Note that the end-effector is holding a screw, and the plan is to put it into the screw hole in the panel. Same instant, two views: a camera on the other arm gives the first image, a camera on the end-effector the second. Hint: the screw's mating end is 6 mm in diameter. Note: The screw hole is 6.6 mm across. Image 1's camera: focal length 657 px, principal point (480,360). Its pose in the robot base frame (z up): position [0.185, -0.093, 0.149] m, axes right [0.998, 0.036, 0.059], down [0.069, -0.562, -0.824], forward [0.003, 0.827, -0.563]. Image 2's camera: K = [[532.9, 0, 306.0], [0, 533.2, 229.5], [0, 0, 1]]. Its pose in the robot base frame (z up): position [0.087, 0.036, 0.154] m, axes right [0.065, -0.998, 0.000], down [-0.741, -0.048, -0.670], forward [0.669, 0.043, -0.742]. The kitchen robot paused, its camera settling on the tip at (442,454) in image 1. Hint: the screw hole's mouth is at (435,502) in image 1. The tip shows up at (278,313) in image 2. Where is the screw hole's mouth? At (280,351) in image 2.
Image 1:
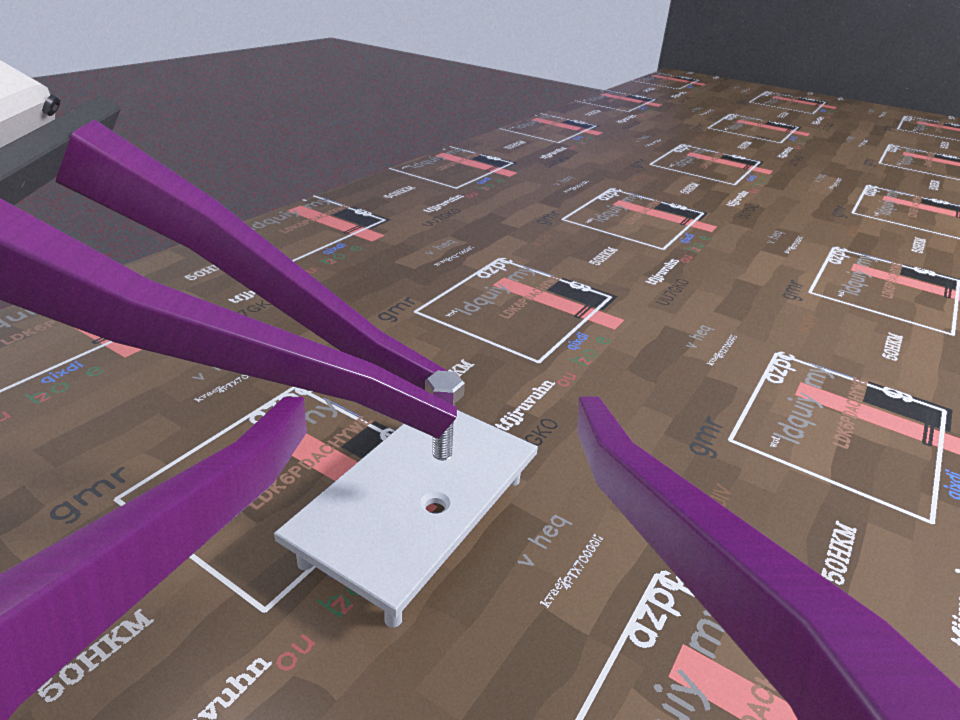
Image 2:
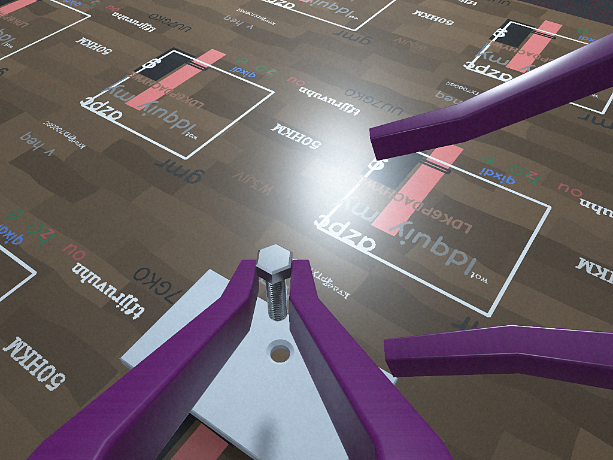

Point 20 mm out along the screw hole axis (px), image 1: (436,454)
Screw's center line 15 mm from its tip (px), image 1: (443,414)
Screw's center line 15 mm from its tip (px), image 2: (275,284)
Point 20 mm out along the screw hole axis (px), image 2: (277,318)
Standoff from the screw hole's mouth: 20 mm
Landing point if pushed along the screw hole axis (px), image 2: (280,347)
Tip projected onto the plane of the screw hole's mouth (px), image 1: (440,502)

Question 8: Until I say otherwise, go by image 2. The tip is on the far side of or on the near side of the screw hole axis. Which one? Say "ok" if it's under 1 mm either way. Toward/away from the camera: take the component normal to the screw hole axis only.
Far side

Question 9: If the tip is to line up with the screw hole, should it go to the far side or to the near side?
Near side
